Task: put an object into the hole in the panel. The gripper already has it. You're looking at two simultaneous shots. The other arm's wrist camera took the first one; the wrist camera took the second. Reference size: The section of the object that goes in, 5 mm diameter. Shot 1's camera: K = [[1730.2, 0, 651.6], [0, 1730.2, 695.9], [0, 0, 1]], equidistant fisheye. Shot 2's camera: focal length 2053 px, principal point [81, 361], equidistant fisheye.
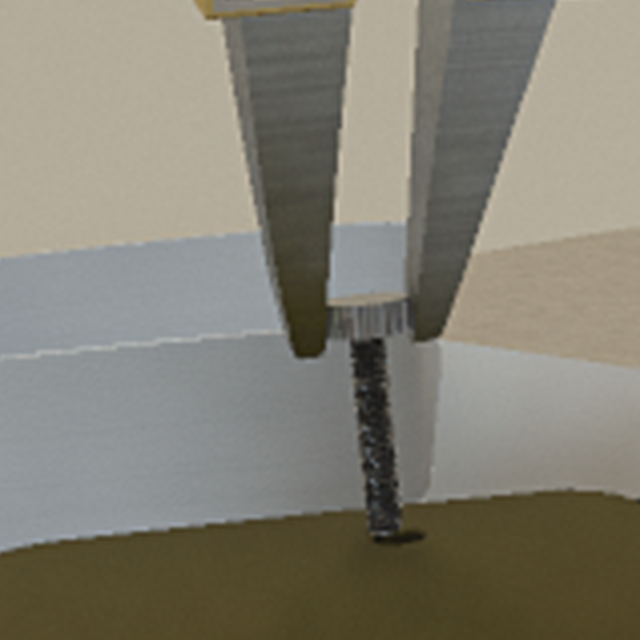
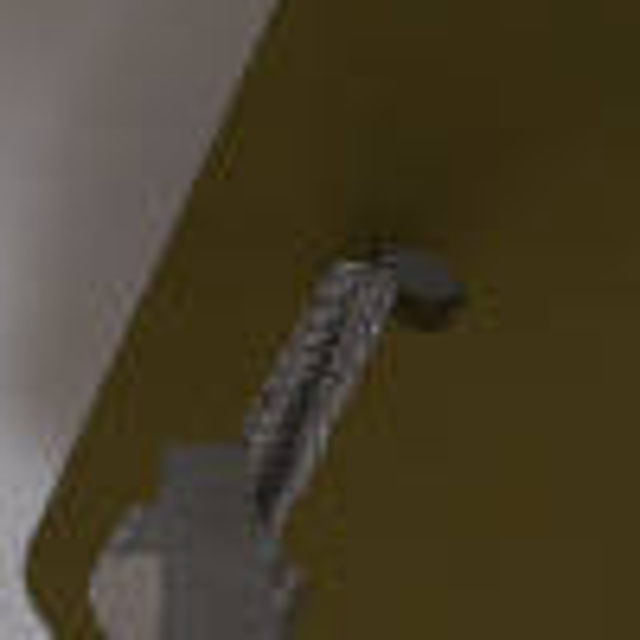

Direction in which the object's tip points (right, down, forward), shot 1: [0.05, 0.93, 0.36]
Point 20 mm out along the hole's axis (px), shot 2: [316, 504]
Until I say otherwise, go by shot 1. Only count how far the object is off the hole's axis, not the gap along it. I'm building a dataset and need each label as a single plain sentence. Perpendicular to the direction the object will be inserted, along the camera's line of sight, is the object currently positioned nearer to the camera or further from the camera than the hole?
It is positioned further from the camera.
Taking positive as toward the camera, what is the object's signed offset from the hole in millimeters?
-3.0 mm
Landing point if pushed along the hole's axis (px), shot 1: [385, 531]
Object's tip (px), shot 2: [362, 286]
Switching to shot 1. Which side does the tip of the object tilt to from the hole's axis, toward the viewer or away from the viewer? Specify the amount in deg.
Toward, 1°
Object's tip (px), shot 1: [384, 530]
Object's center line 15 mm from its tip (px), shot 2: [282, 439]
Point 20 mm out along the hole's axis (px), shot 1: [386, 386]
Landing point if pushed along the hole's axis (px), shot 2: [363, 284]
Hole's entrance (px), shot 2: [413, 290]
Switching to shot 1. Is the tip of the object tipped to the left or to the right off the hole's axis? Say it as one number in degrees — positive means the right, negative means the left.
0
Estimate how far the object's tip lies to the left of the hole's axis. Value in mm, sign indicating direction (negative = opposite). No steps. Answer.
1.8
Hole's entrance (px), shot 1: [398, 536]
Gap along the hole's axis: 0.2 mm
